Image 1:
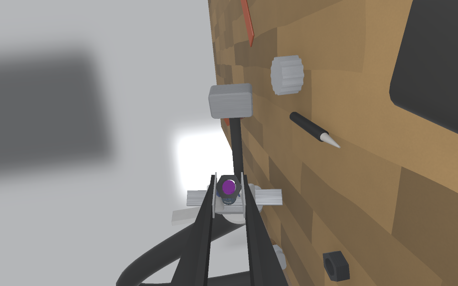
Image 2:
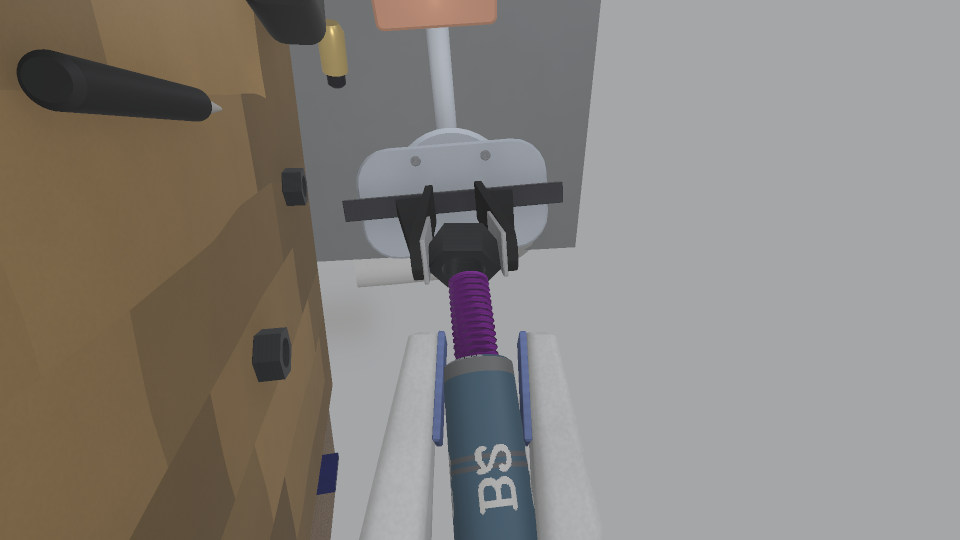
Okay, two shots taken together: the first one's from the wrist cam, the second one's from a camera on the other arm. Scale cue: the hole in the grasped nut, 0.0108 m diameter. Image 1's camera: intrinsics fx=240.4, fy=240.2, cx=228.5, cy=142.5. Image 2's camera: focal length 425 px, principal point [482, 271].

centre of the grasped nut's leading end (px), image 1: [229, 187]
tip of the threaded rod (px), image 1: [228, 186]
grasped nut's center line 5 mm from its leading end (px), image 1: [228, 186]
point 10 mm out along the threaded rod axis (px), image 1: [228, 184]
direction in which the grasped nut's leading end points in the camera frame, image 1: [0.11, 0.23, 0.97]
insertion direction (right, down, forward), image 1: [0.00, 0.33, 0.94]
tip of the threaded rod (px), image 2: [468, 280]
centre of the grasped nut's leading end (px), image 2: [463, 270]
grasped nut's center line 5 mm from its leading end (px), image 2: [464, 254]
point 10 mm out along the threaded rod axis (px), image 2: [464, 246]
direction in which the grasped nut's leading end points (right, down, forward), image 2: [0.00, 0.81, -0.58]
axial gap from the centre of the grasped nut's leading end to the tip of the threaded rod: 3.6 mm
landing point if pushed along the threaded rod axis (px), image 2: [465, 282]
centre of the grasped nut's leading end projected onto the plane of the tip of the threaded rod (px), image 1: [229, 188]
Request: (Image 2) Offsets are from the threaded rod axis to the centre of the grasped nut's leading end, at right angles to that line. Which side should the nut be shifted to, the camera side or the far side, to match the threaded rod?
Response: The camera side, 1.1 mm.
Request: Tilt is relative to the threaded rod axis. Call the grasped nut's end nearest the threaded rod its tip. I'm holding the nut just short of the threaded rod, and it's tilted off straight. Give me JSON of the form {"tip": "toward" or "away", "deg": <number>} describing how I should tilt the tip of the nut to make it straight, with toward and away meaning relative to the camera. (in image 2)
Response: {"tip": "away", "deg": 5.9}
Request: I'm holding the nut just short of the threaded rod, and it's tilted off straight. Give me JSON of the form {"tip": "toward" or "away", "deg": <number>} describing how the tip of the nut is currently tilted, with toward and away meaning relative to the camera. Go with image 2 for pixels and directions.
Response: {"tip": "toward", "deg": 5.9}
